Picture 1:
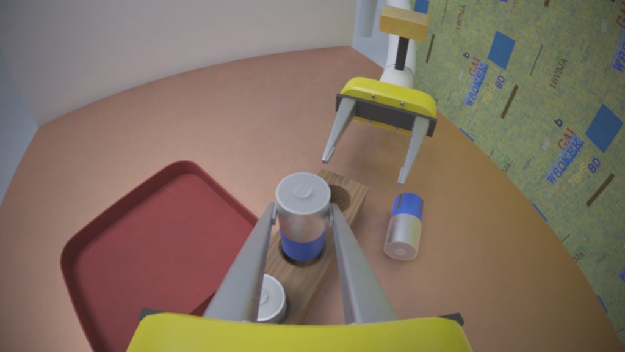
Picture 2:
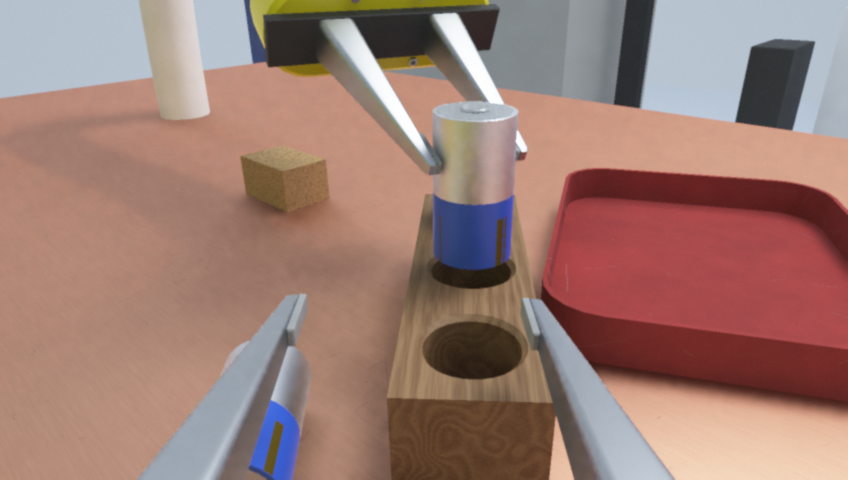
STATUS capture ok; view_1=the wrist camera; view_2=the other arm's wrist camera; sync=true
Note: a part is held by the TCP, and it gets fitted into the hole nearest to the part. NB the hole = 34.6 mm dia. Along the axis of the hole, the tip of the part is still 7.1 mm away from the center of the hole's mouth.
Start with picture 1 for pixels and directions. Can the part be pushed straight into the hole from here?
Yes. It's lined up and straight, so slide it straight in.
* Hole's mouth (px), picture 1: (302, 246)
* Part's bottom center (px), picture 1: (302, 241)
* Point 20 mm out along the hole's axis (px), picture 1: (302, 233)
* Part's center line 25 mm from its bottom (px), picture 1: (302, 224)
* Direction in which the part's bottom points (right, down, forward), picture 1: [-0.03, 0.68, 0.73]
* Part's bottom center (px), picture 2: (471, 252)
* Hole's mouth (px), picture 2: (471, 266)
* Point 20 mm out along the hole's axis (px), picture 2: (472, 224)
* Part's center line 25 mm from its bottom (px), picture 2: (473, 197)
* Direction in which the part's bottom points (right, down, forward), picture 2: [0.01, 0.90, 0.43]
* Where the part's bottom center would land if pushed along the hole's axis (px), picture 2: (471, 266)
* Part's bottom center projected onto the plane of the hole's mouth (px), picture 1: (302, 246)
